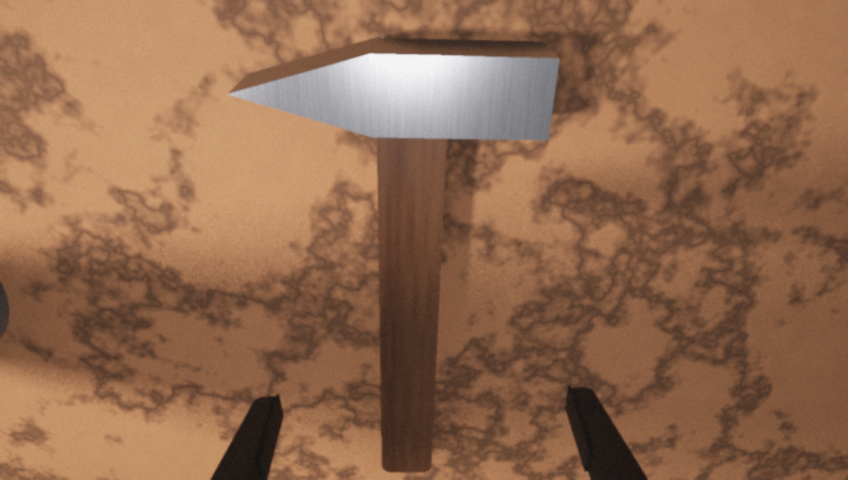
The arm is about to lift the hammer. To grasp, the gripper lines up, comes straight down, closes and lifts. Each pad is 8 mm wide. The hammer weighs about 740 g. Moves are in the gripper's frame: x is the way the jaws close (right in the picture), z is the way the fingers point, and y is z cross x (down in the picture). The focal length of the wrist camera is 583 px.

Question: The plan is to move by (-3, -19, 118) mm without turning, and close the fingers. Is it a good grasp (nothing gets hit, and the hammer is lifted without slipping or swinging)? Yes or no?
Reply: Yes
